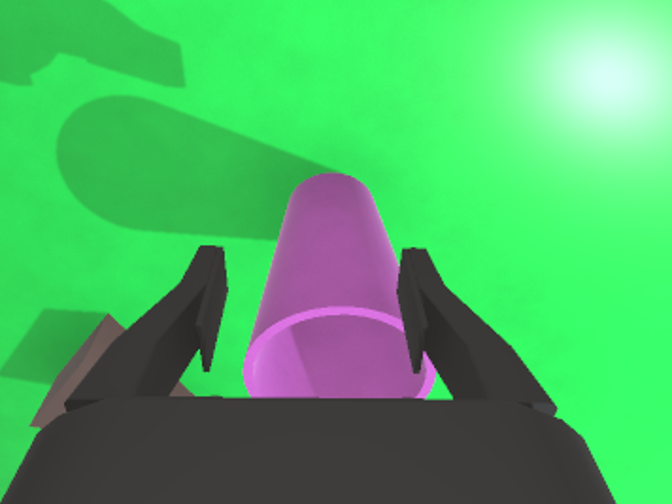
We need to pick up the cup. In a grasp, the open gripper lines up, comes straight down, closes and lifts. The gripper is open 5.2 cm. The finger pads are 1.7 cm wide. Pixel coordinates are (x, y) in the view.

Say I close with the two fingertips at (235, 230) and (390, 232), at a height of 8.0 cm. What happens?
The fingers miss it, and close on air.
